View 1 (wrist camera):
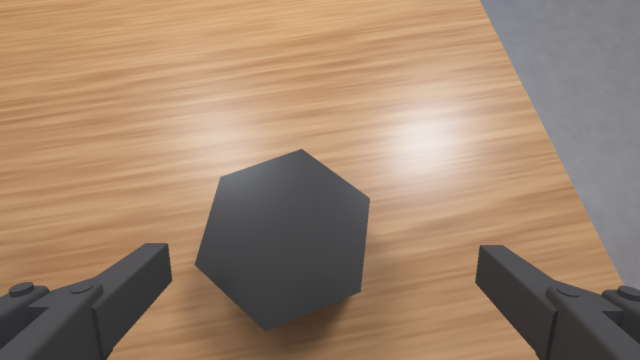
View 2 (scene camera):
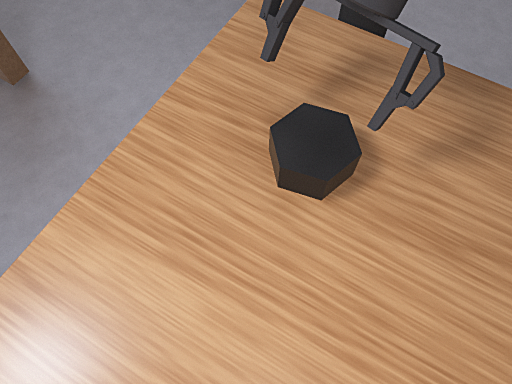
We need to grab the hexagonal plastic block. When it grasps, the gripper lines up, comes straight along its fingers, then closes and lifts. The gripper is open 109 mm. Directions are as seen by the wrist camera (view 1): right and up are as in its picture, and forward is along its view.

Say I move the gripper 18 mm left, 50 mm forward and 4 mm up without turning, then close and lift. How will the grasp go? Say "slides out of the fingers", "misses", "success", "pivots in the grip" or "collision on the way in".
success

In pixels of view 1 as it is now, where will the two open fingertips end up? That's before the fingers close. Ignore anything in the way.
(181, 229) and (393, 230)

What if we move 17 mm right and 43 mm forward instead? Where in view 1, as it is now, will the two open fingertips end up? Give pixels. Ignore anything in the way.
(245, 240) and (469, 241)
